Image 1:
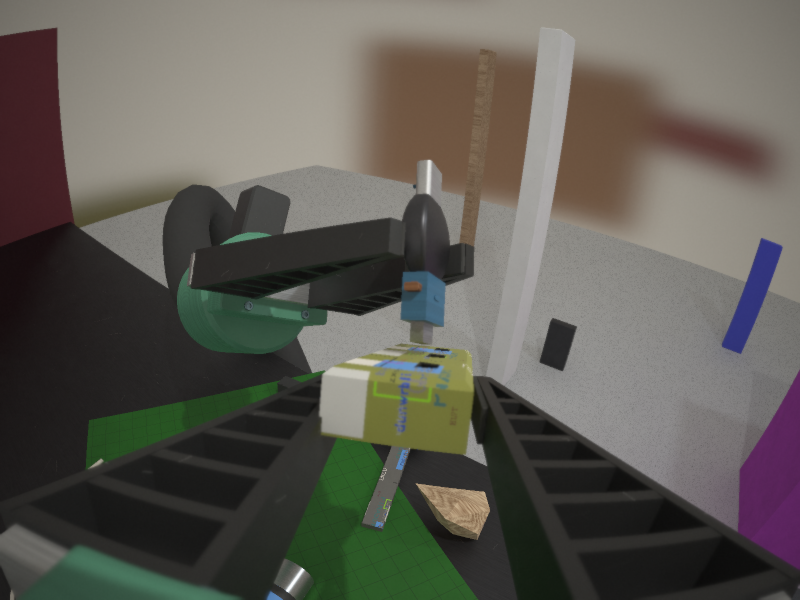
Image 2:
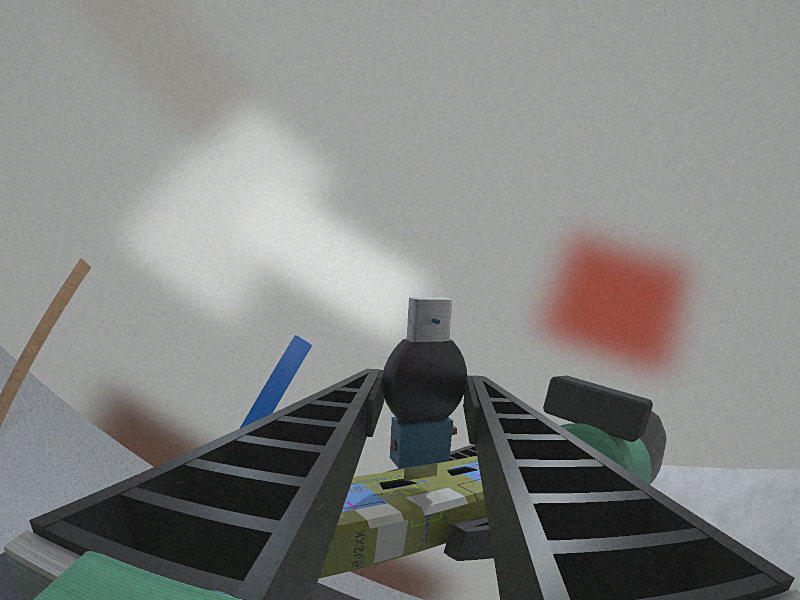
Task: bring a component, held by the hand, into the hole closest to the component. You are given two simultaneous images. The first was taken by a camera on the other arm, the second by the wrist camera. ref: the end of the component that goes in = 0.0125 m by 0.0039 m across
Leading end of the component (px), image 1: (422, 343)
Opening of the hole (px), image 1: (436, 355)
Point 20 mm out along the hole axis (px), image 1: (442, 297)
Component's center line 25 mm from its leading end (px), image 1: (425, 268)
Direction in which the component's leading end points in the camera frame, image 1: [-0.06, 0.99, -0.16]
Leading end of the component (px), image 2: (418, 475)
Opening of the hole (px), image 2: (396, 483)
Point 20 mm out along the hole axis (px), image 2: (402, 430)
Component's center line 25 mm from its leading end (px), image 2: (423, 410)
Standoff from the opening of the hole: 4 mm
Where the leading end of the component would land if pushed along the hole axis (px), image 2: (416, 486)
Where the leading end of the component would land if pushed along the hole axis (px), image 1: (420, 355)
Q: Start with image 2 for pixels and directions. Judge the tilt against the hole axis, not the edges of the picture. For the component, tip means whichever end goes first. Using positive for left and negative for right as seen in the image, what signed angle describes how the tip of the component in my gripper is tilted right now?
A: -3°
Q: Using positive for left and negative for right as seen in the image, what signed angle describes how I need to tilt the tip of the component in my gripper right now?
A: 3°
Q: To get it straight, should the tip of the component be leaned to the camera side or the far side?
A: Lean it 7° to the camera side.
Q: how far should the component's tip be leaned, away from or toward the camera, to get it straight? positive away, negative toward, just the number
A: -7°
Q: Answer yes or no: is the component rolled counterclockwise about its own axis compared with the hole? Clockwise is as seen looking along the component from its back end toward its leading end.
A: No
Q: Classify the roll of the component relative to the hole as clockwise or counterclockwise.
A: Clockwise
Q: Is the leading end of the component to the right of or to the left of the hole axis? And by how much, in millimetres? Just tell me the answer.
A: Right, 7 mm
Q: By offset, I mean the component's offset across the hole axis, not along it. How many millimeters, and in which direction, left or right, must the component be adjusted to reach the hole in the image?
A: 7 mm, left
